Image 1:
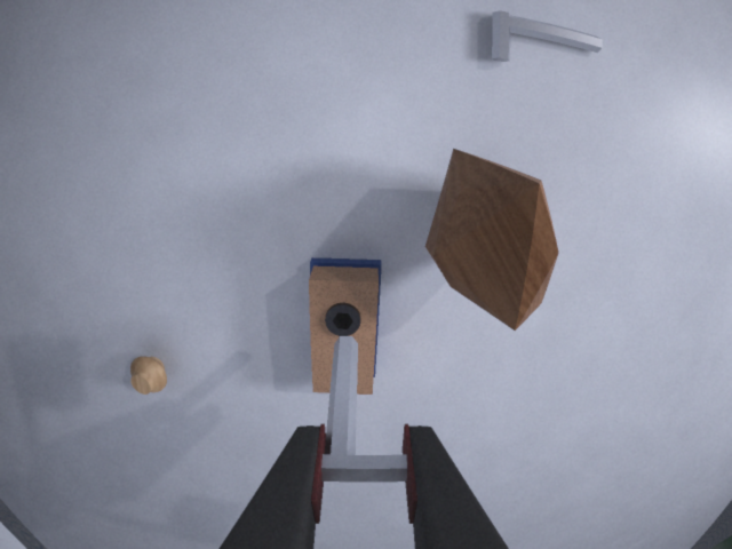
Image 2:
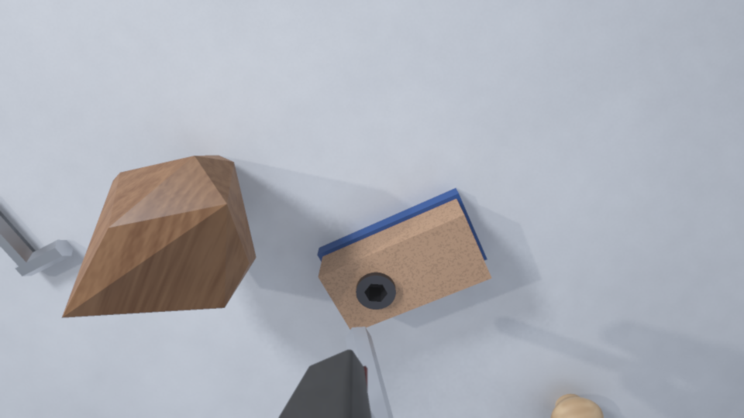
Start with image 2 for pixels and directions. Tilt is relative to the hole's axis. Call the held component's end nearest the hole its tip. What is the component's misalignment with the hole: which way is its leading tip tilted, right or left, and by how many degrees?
Left, 9 degrees

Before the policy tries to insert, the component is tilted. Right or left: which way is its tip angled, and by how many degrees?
Left, 9 degrees

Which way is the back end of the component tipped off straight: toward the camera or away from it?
The back end is tipped toward the camera.

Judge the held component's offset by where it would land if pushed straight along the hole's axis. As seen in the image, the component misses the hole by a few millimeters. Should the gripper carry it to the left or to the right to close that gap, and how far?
To the right, 6 mm
